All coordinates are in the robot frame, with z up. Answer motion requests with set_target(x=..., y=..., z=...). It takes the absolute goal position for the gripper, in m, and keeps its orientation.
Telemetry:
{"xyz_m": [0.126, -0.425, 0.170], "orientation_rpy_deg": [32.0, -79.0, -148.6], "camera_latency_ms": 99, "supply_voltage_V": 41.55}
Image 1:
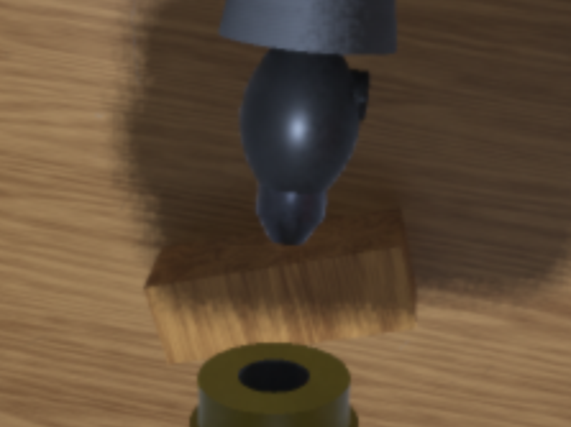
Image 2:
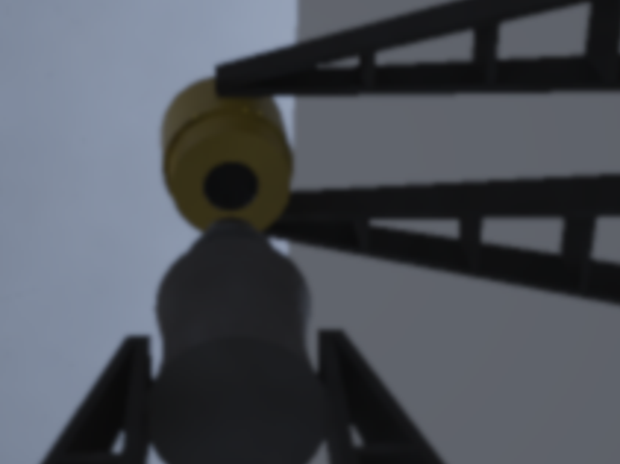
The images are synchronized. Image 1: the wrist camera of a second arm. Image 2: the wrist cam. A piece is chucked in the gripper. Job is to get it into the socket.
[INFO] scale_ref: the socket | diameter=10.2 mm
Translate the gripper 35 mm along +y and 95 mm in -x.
set_target(x=0.031, y=-0.390, z=0.170)
